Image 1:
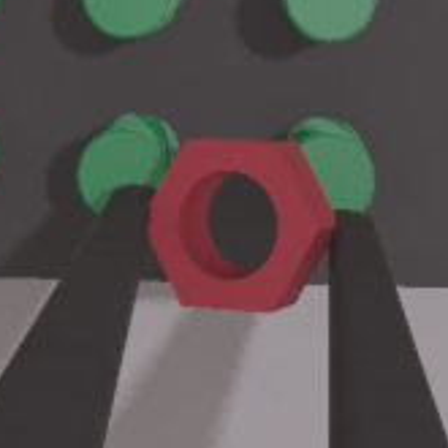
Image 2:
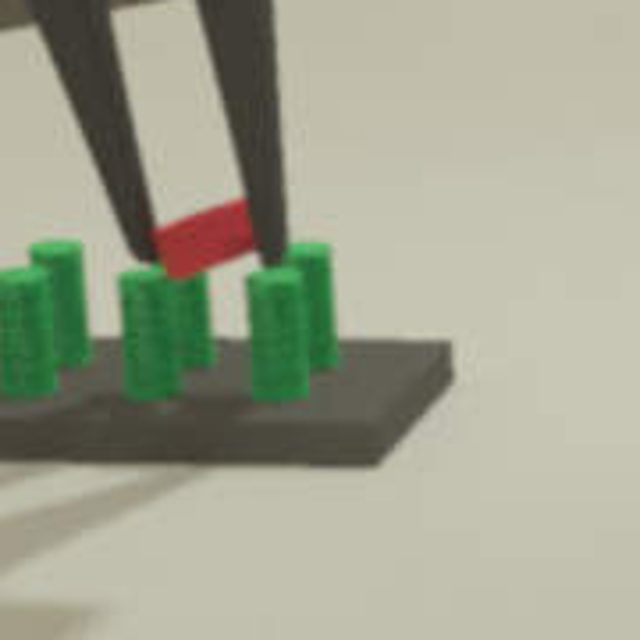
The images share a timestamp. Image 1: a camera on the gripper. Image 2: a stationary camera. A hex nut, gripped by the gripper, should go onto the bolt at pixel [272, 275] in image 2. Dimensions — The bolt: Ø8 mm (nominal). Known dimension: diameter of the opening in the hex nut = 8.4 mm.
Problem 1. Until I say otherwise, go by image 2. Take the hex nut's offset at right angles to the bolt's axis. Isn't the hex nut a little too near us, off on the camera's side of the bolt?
Yes

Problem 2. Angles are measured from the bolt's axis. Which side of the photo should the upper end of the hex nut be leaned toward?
The right.

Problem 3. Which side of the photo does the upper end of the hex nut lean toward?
The left.

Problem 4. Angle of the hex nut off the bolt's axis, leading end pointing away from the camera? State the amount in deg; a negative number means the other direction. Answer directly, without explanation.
-10

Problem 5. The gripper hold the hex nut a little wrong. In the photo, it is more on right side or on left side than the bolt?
Left side
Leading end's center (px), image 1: [255, 219]
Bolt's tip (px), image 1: [328, 180]
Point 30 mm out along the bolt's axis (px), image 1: [345, 238]
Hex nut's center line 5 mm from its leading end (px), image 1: [235, 223]
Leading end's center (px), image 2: [218, 263]
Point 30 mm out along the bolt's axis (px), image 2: [255, 47]
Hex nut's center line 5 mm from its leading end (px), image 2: [205, 226]
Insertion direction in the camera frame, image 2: [0.03, 0.95, 0.32]
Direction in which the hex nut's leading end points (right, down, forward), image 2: [0.32, 0.93, 0.18]
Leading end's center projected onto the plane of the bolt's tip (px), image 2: [220, 280]
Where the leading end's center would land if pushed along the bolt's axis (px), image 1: [255, 215]
